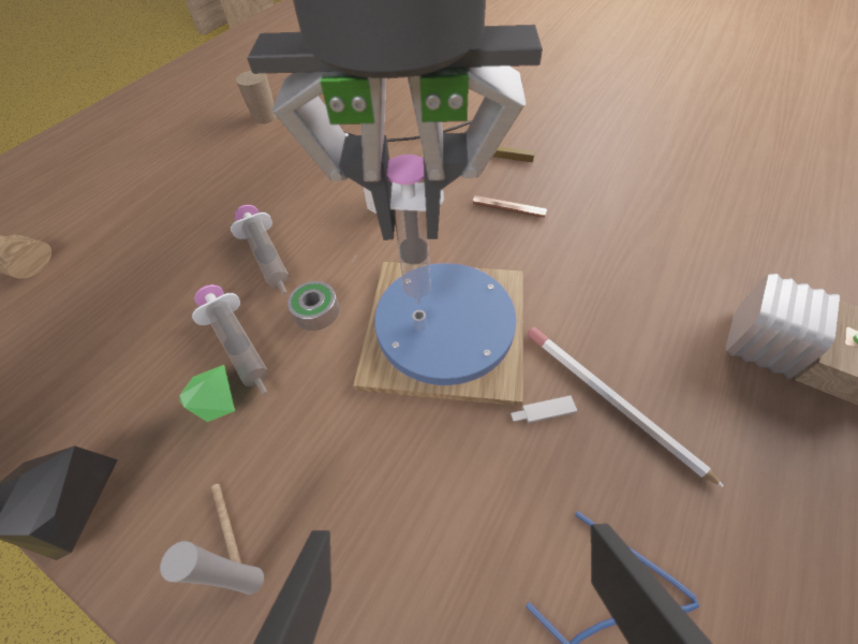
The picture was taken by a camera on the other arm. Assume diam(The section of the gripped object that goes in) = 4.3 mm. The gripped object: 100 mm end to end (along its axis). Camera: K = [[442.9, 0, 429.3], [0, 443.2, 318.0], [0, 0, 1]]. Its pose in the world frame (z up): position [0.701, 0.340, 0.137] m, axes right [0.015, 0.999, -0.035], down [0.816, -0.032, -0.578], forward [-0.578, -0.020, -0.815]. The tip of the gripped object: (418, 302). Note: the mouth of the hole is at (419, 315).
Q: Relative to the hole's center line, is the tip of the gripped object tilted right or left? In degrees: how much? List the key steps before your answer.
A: Tip at (418, 302)
50 mm back along its center line: (413, 246)
If it were straight, that would be at (413, 246)
The difference has a component of 0.2 px right
At about 1.84 px/mm, that's 0.2 / 1.84 = 0.1 mm
Its tail end leans asin(0.1 / 50) = 0° that way
Final answer: 0°

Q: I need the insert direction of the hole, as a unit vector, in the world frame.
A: [0.00, 0.00, -1.00]

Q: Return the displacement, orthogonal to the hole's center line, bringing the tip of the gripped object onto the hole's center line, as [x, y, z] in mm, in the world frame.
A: [3.7, 0.0, 0.0]

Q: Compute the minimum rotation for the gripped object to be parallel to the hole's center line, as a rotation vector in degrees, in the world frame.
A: [0, 0, 0]

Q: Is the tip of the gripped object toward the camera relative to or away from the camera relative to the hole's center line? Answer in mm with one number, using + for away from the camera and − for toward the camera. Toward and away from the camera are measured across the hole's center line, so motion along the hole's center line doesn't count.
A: 3.7

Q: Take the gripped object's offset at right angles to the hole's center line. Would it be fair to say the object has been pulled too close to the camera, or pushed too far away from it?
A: pushed

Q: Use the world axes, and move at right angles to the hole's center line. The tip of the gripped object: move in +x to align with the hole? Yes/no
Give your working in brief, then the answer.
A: Move right ≈ -0.3 mm, along [-0.07, 1.00, 0.00]
Move away from the camera ≈ -3.7 mm, along [-1.00, -0.07, 0.00]
x: -0.3 × -0.07 + -3.7 × -1.0 = 3.7 mm
Final answer: Yes

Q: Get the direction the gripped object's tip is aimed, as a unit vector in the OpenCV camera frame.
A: [0.03, 0.58, 0.82]

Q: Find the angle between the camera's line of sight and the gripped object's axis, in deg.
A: 38°

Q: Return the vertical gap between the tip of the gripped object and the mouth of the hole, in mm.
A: 9.2 mm

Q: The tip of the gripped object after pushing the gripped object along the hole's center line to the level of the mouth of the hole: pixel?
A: (419, 310)

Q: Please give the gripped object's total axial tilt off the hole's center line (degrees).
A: 0°
